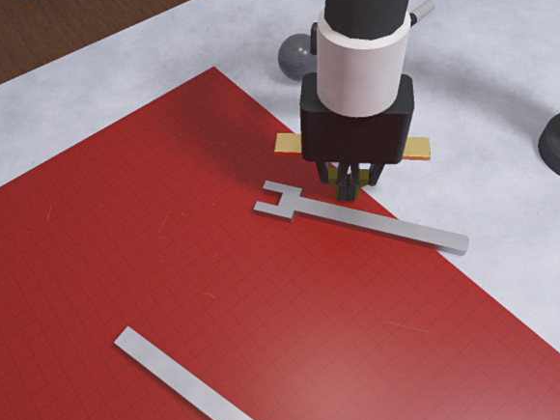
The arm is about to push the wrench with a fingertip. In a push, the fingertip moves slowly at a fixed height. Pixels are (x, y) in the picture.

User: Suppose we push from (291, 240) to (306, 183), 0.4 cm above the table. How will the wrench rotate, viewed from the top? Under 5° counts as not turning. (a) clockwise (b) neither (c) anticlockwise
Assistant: a
